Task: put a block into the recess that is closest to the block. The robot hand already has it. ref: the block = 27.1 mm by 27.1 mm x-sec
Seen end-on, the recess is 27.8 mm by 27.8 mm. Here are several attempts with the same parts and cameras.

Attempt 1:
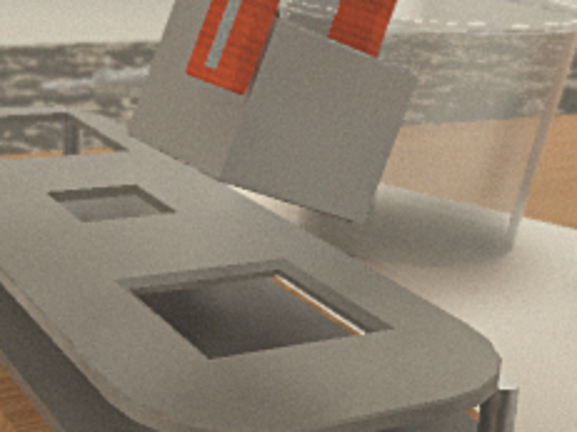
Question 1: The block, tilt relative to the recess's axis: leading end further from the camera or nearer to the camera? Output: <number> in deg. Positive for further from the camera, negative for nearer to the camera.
-12

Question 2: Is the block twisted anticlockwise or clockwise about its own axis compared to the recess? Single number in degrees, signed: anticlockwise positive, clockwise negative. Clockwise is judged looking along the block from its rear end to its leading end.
3
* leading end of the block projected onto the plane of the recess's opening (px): x=233, y=299

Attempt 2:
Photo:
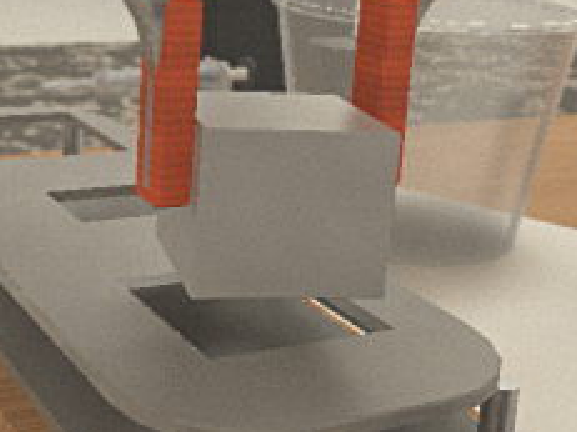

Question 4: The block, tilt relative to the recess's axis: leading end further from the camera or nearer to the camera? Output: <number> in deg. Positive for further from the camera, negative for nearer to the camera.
-2

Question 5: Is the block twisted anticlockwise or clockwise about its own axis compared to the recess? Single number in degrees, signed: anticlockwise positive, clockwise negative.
-16
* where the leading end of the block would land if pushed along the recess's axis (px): x=259, y=319

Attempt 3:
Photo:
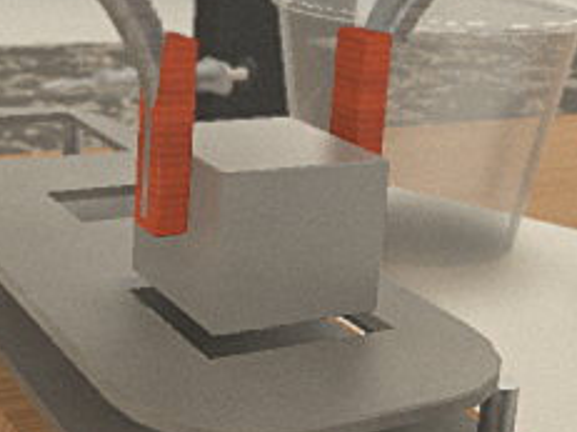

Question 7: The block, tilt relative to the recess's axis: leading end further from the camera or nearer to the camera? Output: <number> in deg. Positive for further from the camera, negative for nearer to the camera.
0

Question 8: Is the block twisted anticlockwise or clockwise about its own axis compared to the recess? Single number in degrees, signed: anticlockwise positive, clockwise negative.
0
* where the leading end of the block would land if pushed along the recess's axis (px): x=249, y=303

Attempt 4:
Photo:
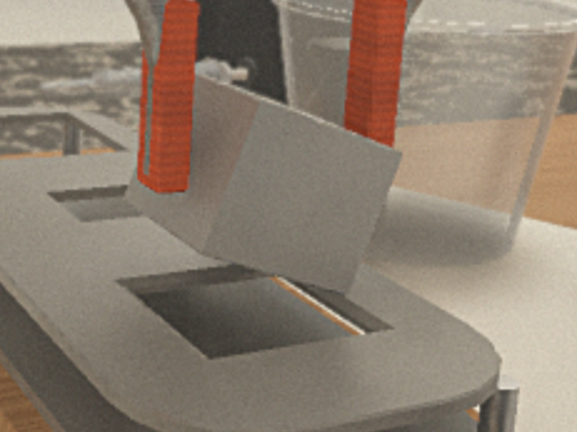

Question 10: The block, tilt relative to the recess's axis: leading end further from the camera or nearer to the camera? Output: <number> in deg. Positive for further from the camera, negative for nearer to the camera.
-11

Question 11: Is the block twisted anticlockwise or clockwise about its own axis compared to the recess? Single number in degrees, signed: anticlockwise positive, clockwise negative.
0
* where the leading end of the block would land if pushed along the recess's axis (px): x=228, y=290

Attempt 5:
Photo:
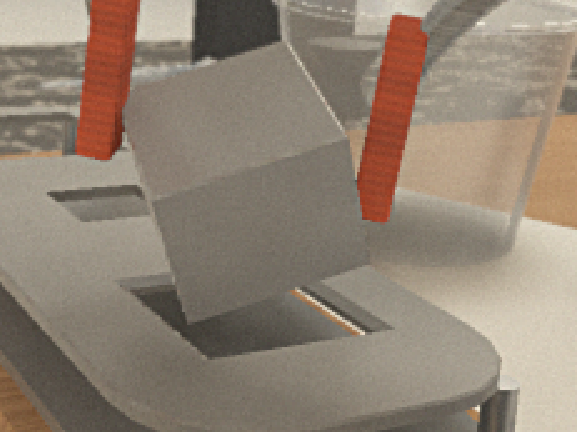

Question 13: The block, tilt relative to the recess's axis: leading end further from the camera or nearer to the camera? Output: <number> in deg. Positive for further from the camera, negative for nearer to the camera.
24

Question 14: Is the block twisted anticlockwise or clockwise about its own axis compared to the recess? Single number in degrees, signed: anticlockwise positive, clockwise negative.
-15
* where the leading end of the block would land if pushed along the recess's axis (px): x=249, y=303

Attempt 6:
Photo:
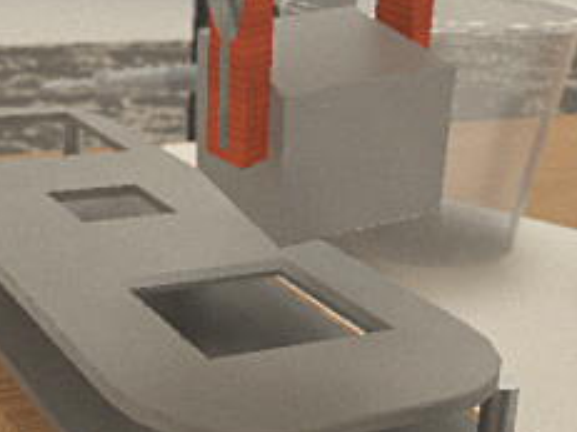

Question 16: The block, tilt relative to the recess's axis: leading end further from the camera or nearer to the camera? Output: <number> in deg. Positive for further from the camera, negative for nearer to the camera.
12

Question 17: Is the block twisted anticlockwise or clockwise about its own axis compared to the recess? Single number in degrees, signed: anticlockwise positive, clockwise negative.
-2
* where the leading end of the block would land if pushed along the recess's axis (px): x=304, y=296

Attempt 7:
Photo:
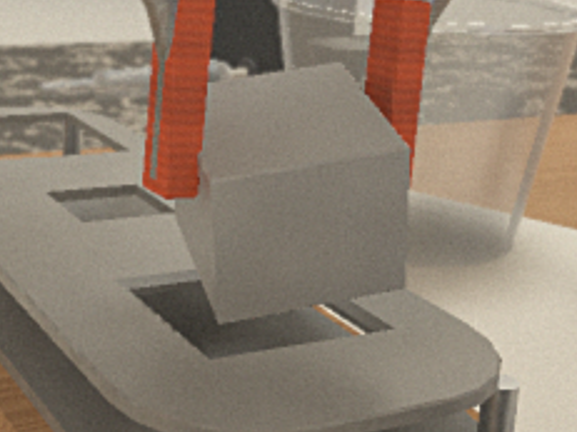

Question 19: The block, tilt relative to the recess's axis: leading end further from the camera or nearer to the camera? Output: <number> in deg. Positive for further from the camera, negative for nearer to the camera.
16

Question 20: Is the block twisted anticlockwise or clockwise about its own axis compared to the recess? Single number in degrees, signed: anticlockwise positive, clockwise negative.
-14
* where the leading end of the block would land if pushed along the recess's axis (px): x=280, y=310

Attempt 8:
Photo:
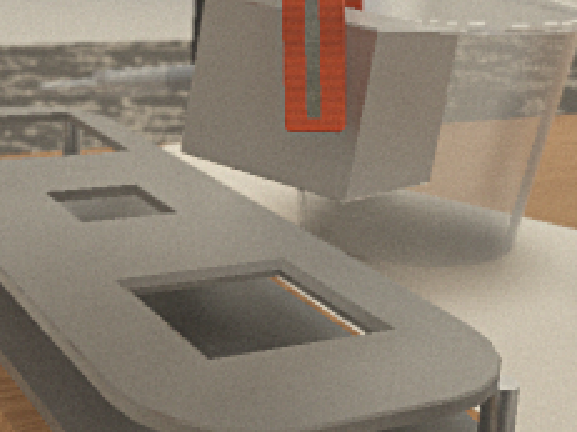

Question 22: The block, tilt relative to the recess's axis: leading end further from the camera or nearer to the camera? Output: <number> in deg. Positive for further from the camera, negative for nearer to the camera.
-4

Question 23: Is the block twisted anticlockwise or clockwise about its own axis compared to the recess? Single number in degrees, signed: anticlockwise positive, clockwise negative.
27
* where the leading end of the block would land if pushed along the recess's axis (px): x=295, y=308
